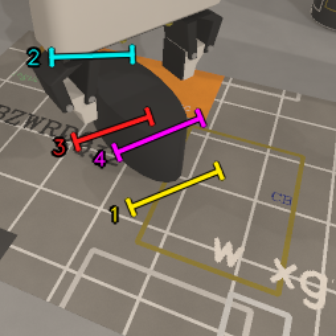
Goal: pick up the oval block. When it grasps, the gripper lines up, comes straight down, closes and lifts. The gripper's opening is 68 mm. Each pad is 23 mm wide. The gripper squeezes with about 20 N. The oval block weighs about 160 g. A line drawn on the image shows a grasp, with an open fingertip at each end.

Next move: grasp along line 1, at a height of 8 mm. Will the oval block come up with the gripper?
No
